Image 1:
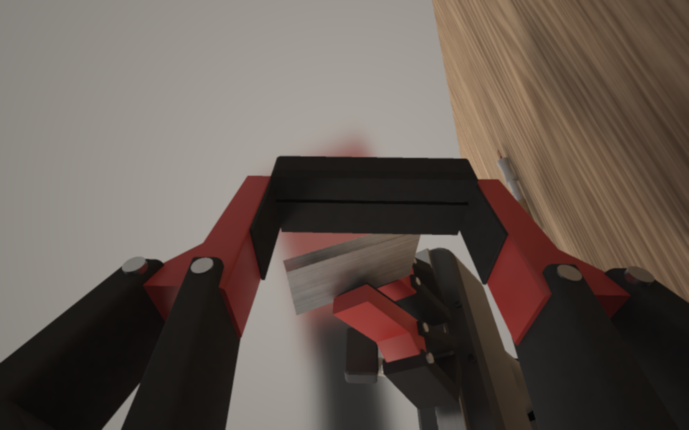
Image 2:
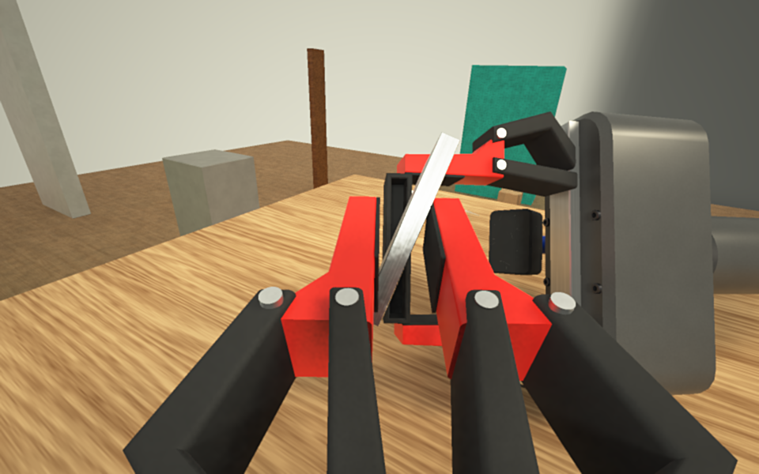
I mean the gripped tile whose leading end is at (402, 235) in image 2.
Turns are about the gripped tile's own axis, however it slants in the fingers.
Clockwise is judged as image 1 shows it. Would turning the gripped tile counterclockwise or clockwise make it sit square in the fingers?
clockwise
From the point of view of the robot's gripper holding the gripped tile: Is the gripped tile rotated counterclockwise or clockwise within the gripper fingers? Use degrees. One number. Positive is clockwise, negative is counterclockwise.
23
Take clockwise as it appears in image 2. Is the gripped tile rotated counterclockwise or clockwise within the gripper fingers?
clockwise
